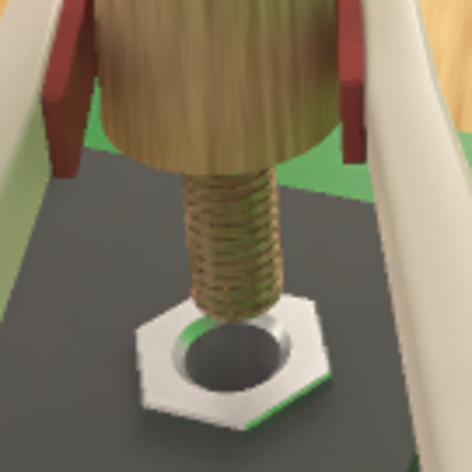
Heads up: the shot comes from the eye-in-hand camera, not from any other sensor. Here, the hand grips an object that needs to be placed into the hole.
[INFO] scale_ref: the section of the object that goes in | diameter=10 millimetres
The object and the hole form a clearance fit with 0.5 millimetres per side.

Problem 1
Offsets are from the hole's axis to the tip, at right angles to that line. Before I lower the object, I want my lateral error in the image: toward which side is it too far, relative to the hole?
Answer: The right.
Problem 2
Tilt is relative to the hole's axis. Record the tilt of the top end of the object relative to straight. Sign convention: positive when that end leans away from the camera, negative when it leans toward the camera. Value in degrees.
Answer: 4°
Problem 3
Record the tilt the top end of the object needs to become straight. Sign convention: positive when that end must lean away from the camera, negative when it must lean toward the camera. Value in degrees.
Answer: -4°
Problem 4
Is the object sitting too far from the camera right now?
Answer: No
